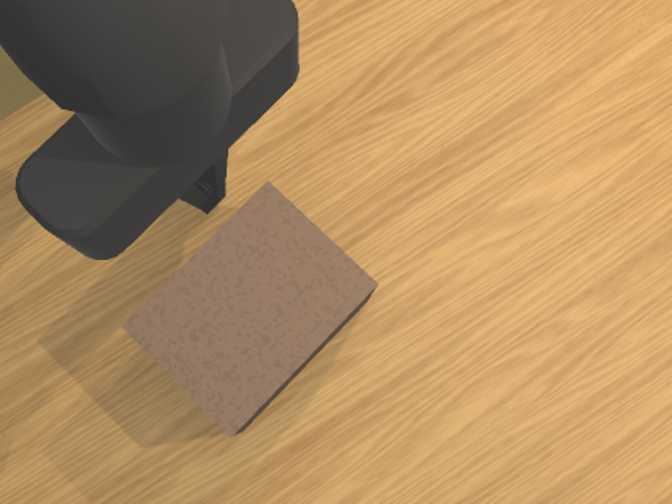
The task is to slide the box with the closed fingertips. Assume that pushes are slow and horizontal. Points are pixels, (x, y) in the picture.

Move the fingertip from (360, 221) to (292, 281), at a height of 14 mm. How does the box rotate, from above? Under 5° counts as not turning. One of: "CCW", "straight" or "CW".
straight
